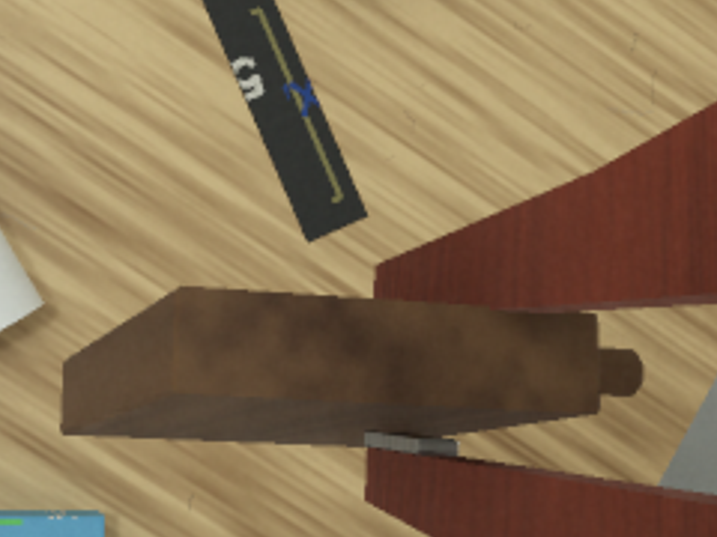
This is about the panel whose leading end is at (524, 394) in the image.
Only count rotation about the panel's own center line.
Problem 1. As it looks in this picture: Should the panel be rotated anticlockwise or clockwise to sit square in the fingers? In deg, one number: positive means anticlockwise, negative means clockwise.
-6

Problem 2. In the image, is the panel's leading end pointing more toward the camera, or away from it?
Away
